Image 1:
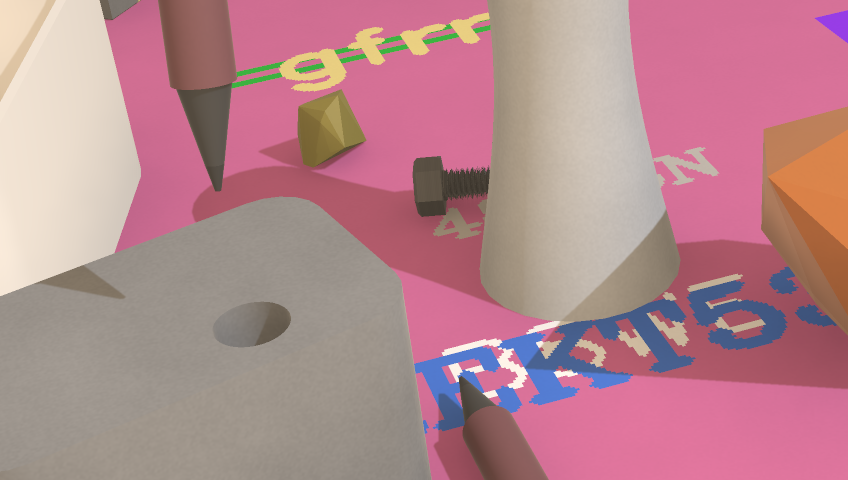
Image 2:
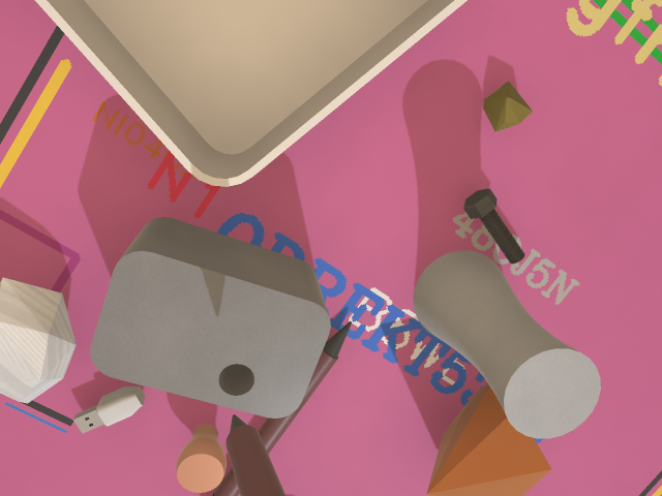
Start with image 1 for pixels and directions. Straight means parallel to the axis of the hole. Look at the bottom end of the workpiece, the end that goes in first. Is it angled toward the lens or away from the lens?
toward
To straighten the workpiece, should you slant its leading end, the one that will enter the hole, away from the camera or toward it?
away
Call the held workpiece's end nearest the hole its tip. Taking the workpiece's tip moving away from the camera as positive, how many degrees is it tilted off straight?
-12°
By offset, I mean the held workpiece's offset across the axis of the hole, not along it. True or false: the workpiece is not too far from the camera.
False
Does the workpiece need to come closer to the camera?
Yes.
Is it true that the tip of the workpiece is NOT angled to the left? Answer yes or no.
no
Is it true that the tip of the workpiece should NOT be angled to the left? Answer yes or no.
yes
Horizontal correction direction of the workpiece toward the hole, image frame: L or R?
R
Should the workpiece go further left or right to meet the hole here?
right
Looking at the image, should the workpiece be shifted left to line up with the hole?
No
